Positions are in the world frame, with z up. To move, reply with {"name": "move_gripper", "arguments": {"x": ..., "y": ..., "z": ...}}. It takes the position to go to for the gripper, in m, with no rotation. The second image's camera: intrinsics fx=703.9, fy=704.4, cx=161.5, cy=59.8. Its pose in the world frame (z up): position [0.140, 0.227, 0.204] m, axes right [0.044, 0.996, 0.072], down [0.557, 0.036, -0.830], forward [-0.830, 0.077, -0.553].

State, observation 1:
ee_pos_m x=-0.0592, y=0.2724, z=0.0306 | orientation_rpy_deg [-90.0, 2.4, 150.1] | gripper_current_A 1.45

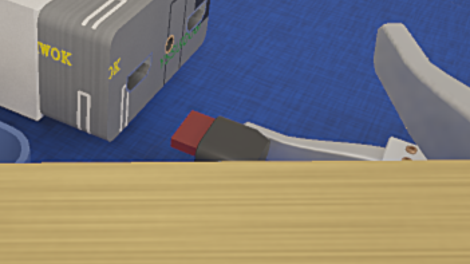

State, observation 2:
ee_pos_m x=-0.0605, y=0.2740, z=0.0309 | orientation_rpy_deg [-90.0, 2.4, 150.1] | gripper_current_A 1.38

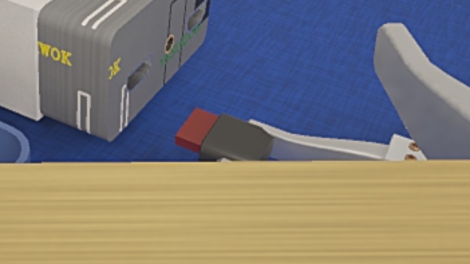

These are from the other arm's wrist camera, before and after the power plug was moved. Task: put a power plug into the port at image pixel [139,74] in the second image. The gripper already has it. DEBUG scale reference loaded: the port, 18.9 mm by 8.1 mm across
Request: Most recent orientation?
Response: [-90.0, 2.4, 150.1]
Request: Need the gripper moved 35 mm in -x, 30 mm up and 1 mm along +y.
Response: {"name": "move_gripper", "arguments": {"x": -0.0955, "y": 0.2750, "z": 0.0609}}
